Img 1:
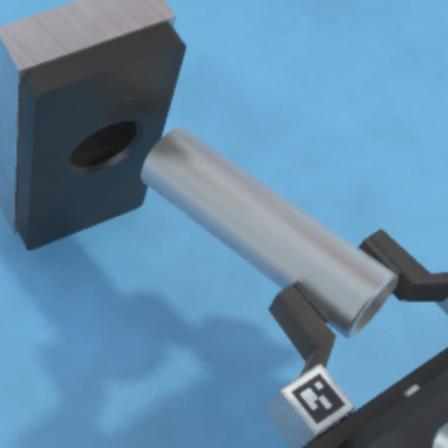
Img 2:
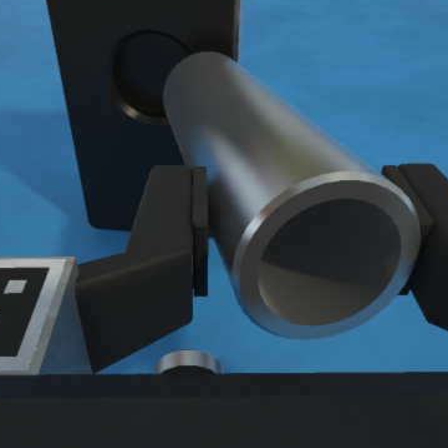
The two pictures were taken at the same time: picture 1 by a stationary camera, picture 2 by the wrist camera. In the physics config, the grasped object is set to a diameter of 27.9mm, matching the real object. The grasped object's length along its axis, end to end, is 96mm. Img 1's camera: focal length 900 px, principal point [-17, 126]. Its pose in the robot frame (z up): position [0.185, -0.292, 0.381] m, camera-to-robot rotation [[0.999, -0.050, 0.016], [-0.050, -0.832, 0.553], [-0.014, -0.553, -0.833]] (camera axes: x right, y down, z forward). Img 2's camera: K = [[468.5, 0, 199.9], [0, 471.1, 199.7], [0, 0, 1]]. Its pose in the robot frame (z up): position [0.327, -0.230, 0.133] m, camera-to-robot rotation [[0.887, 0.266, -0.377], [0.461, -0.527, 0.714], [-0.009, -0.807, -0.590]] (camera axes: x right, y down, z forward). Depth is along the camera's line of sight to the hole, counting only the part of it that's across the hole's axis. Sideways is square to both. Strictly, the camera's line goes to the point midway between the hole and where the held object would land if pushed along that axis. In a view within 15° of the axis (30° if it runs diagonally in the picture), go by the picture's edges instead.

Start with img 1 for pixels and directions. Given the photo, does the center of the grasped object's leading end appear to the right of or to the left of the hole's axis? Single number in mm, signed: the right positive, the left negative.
18.7
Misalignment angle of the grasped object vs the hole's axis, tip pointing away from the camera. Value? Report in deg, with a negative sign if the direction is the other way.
2
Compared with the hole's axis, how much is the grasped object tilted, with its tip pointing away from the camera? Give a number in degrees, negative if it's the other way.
2
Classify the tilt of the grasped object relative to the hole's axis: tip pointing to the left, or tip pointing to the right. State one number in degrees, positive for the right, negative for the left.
-20
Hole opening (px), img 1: [106, 148]
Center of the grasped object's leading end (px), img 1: [165, 155]
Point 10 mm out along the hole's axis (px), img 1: [117, 167]
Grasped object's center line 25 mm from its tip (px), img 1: [213, 191]
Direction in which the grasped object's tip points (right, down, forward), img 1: [-0.64, -0.53, 0.56]
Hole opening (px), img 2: [153, 80]
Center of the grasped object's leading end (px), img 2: [206, 97]
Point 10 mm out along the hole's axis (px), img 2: [147, 91]
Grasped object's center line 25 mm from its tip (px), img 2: [223, 119]
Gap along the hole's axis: 13.0 mm
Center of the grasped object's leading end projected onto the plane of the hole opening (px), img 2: [211, 81]
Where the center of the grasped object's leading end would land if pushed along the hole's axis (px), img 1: [149, 131]
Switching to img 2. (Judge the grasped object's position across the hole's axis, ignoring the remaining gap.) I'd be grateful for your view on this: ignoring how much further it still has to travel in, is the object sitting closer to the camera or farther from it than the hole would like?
closer
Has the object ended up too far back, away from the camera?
No
